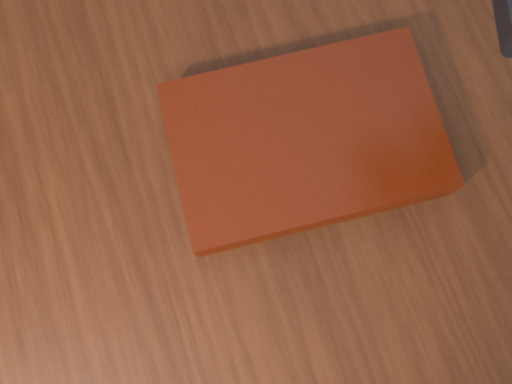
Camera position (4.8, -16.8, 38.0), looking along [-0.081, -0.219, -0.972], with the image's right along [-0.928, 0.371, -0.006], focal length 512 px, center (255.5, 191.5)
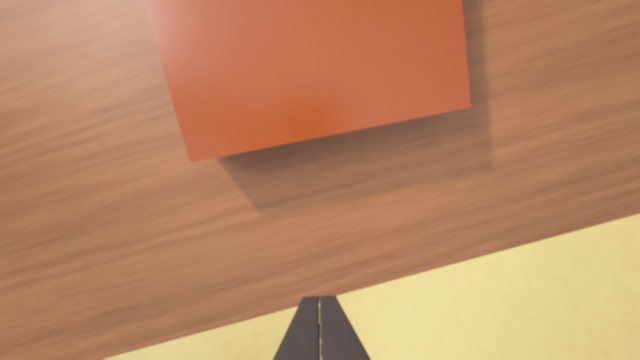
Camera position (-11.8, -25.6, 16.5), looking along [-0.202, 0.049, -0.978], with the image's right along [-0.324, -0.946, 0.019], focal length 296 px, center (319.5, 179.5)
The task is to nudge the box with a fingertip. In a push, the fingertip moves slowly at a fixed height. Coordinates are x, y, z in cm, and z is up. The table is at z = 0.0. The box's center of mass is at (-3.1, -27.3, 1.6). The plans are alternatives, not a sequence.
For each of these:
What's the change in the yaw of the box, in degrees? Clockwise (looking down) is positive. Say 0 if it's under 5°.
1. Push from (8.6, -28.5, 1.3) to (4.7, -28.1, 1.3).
0
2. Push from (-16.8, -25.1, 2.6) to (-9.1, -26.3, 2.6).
0
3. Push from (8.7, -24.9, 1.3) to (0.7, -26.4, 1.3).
0
